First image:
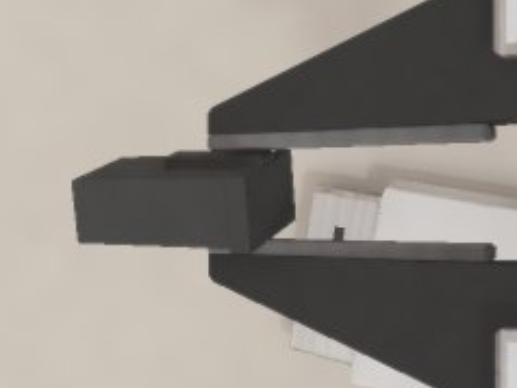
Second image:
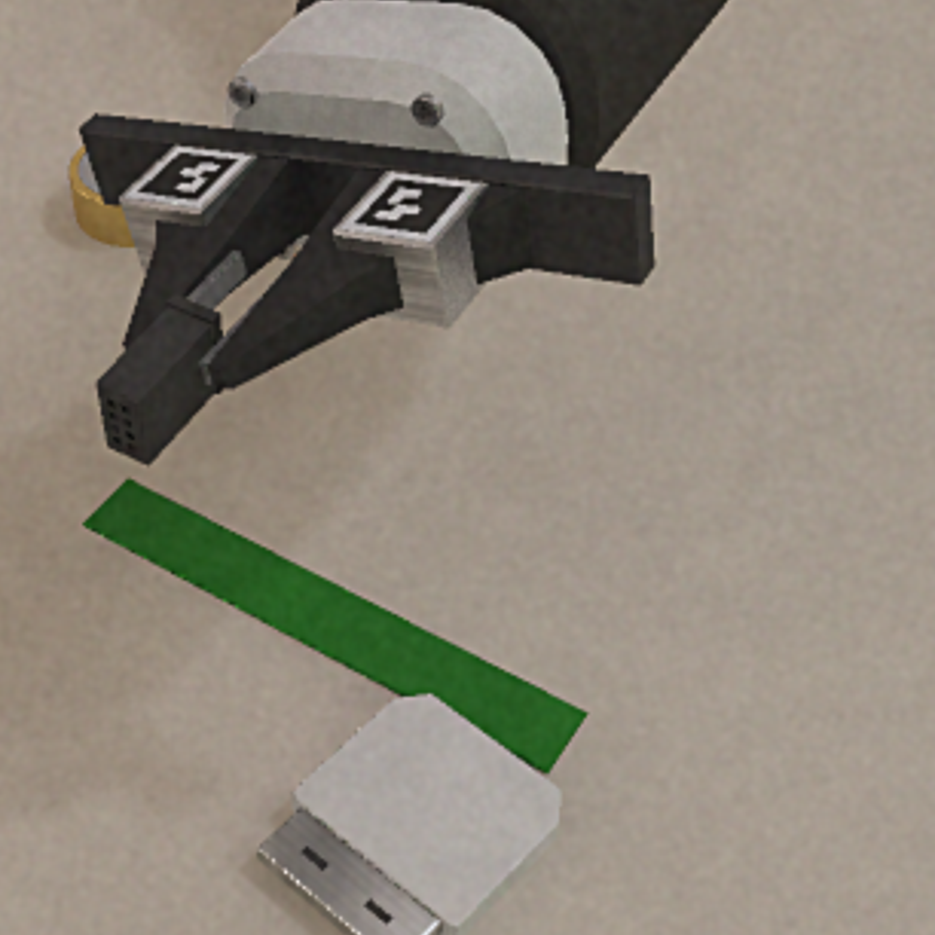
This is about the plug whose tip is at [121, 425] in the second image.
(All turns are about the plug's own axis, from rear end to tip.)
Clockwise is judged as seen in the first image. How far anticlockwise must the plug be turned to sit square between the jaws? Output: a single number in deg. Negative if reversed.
-13
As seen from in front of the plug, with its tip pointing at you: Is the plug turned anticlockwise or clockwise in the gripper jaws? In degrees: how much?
Clockwise, 13°
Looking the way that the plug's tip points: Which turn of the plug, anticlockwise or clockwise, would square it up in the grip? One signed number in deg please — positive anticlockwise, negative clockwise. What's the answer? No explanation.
-13
